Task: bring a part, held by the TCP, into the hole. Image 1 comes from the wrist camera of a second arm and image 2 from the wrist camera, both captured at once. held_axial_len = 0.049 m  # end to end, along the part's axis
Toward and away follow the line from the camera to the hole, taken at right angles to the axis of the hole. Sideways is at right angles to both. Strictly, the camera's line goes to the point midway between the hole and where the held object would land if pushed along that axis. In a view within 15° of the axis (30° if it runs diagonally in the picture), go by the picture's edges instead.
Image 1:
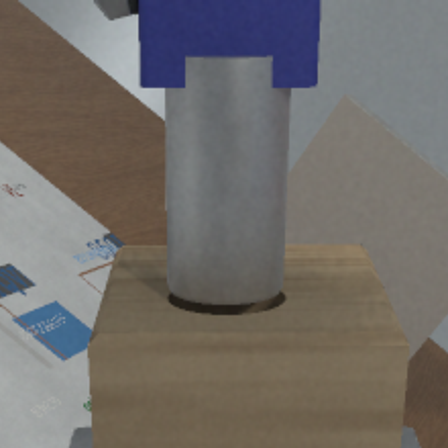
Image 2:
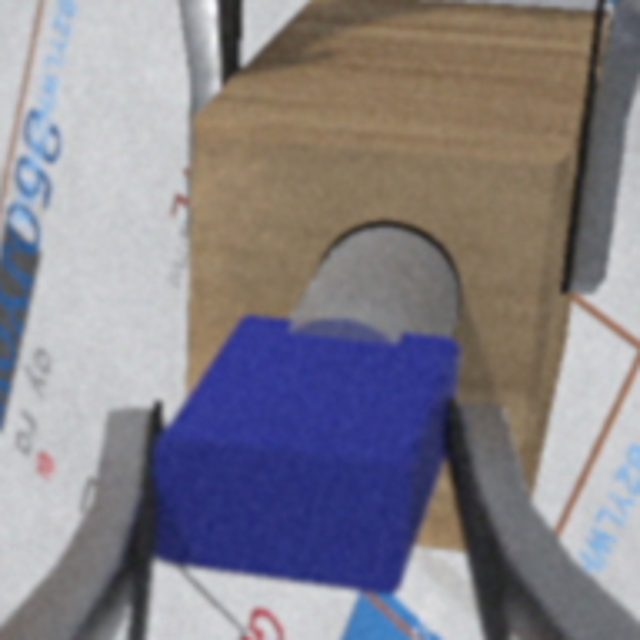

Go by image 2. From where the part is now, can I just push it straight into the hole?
Yes. It's lined up and straight, so push it straight in.
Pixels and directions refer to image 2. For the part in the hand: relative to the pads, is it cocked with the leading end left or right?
Right
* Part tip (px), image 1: (225, 288)
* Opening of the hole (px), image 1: (226, 297)
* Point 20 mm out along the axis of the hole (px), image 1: (227, 118)
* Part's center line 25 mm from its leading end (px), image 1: (228, 58)
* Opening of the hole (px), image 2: (386, 293)
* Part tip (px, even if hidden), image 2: (387, 297)
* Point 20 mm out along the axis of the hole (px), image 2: (350, 368)
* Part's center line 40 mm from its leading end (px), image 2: (302, 466)
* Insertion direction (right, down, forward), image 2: [0.25, -0.48, 0.84]
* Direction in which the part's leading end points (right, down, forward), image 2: [0.26, -0.48, 0.84]
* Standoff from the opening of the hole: 1.0 mm
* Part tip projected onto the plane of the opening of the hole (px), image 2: (388, 294)
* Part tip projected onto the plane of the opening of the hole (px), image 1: (225, 297)
